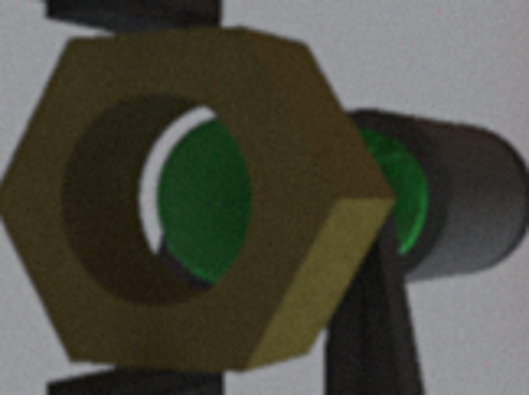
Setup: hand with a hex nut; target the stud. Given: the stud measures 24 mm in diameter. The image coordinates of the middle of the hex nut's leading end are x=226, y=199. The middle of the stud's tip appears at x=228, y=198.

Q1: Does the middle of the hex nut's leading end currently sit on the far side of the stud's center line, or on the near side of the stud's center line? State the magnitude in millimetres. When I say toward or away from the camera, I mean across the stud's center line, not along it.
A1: 5.0 mm to the near side
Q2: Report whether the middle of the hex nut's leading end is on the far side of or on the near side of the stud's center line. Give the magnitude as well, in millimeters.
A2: 5.0 mm to the near side
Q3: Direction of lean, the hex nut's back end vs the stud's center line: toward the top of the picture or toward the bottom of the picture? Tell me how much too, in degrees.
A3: 0°
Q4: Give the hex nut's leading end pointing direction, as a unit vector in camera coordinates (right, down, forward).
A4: [0.47, -0.01, 0.88]
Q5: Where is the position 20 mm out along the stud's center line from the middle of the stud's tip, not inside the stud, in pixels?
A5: x=161, y=198
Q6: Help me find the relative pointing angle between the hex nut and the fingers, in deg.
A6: 0
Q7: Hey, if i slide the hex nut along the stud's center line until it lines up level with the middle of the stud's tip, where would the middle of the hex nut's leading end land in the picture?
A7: x=262, y=199
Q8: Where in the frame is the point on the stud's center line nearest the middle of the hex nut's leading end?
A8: x=190, y=198
